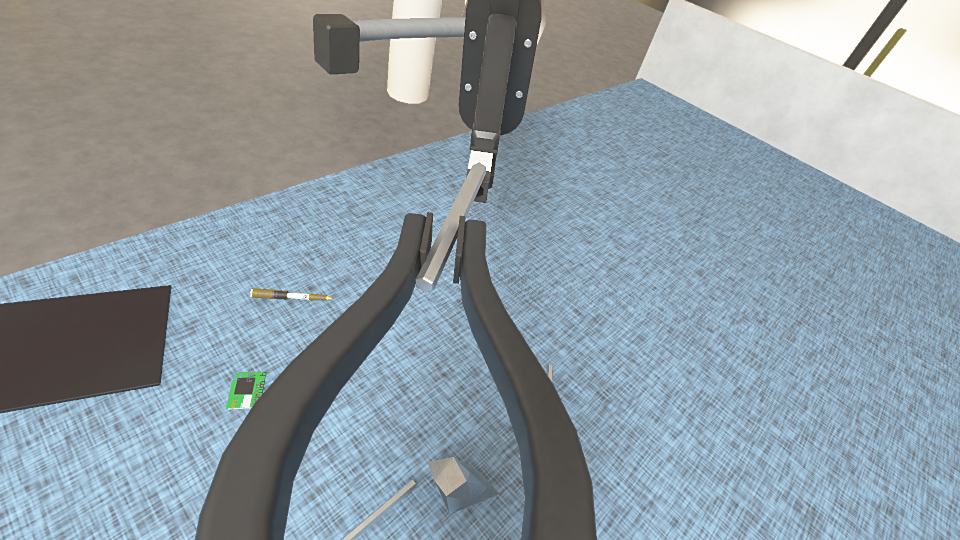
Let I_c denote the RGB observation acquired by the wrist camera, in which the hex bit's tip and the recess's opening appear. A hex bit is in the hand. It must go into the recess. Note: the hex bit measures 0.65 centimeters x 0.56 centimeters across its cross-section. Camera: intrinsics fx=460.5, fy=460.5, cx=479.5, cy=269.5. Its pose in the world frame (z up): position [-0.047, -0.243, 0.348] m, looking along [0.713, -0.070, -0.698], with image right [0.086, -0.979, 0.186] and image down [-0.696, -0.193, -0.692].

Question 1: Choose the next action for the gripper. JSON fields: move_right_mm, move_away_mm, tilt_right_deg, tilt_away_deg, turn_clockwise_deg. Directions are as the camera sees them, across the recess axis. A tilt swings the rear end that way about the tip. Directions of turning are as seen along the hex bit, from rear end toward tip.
{"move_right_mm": 0.1, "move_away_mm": 12.9, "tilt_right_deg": 9, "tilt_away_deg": 0, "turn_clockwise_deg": 7}
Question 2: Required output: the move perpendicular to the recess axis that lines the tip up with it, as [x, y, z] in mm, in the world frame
[-0.2, -0.8, -12.9]
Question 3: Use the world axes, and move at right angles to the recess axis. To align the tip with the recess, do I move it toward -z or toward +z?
-z
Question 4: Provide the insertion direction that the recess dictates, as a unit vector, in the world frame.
[1.00, 0.00, -0.01]
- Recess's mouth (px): (476, 191)
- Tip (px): (479, 168)
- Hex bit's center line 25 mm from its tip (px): (463, 201)
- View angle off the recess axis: 34°
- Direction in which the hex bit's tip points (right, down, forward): [0.23, -0.66, 0.72]
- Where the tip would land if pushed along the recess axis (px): (479, 166)
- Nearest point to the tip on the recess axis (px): (475, 194)
